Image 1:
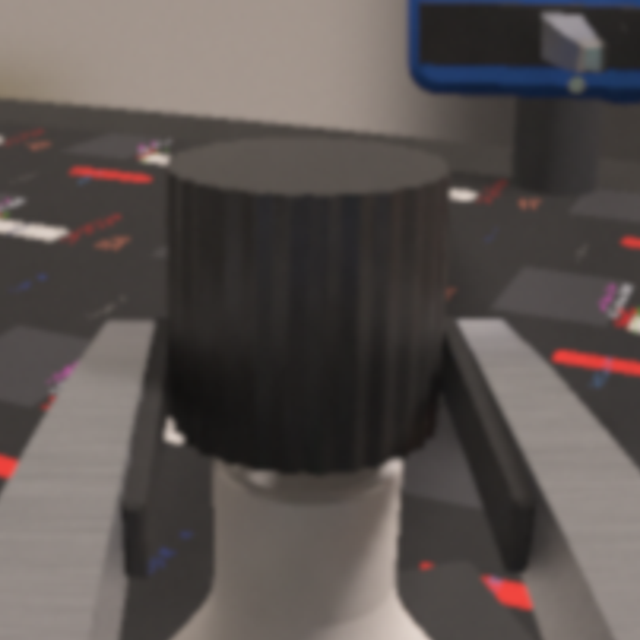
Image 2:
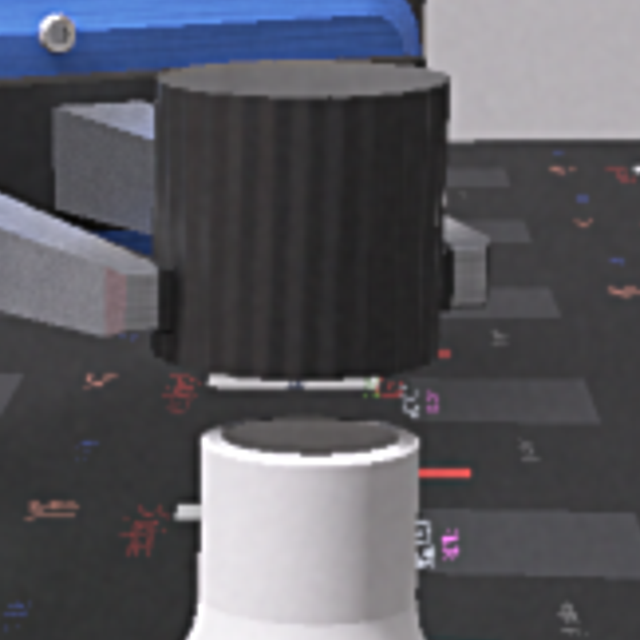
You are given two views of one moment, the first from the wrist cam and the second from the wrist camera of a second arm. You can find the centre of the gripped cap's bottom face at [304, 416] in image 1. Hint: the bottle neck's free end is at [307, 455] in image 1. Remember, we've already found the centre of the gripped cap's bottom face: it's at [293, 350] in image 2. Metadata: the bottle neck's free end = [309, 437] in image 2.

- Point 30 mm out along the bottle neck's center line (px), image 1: [313, 173]
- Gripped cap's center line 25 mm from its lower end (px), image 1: [308, 163]
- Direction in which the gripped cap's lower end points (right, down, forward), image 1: [0.00, 0.96, 0.27]
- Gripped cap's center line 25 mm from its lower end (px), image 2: [302, 78]
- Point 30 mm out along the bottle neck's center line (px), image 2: [315, 106]
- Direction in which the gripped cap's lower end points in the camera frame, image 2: [0.03, 0.96, 0.26]
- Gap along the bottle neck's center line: 7.1 mm
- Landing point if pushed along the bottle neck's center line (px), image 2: [292, 425]
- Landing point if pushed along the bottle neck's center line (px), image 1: [302, 480]
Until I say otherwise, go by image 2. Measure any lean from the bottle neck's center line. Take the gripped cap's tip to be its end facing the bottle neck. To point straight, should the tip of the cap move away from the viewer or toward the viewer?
toward
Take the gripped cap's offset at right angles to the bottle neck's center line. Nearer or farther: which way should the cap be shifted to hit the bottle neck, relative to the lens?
Nearer
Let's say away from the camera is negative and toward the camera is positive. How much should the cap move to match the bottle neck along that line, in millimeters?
+5.1 mm
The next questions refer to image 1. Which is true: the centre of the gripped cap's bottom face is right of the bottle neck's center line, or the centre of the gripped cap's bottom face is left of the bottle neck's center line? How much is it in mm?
Left, 0.5 mm
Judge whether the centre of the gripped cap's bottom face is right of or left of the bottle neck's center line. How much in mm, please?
Left, 0.5 mm
